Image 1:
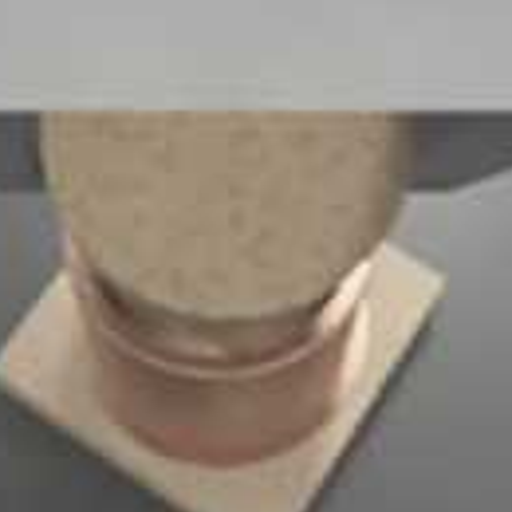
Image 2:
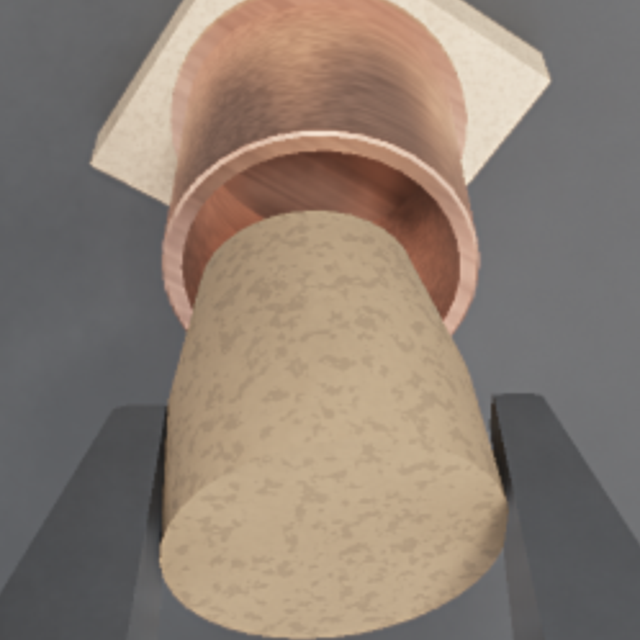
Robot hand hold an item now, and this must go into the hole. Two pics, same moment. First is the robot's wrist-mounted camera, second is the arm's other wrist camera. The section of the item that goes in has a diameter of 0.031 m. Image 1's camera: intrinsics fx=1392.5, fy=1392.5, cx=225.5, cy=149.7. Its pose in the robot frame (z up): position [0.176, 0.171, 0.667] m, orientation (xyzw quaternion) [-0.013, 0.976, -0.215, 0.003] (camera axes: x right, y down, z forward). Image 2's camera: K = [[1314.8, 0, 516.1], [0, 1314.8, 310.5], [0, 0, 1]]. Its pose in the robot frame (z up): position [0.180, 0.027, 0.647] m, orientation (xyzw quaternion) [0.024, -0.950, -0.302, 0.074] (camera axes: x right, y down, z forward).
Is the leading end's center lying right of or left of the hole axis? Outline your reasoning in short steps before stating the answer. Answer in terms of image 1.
Leading end at [204, 206], hole at [219, 221]
Gap along the axis ≈ 3.8 mm
Pushed straight in, it lands at [204, 219]
Its miss has a component of 14.6 px left
Scale that way ≈ 8.82 px/mm
Offset = 14.6 / 8.82 = 1.7 mm
Answer: left
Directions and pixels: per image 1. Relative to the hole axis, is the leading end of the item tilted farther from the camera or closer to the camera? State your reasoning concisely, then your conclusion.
If it were straight, the item would be seen about 23° from end-on
It's seen about 12° from end-on
Its tail end leans 23 - 12 = 11° closer to the camera, so its leading end points farther from the camera
Answer: farther
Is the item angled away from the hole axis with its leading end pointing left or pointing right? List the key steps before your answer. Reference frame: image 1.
Leading end at [204, 206]
30 mm back along its center line: [225, 141]
If it were straight, that would be at [199, 81]
The difference has a component of 24.7 px right
At about 11.02 px/mm, that's 24.7 / 11.02 = 2.2 mm
Its tail end leans asin(2.2 / 30) = 4° that way, so its leading end points left
Answer: left
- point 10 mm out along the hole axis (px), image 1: [219, 186]
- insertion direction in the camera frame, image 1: [0.00, 0.42, 0.91]
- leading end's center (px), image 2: [308, 289]
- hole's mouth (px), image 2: [323, 272]
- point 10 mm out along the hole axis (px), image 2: [324, 323]
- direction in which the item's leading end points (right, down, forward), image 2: [-0.19, -0.72, 0.67]
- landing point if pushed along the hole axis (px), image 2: [308, 271]
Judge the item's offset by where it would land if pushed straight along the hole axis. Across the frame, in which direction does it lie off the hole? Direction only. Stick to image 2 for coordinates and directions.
left
